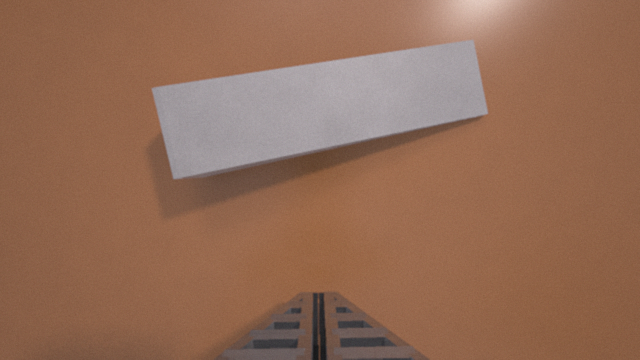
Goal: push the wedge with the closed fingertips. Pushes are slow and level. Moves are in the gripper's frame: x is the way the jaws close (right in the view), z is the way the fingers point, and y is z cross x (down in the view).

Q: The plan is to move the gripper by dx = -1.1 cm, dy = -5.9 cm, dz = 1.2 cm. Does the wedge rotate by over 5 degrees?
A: Yes.
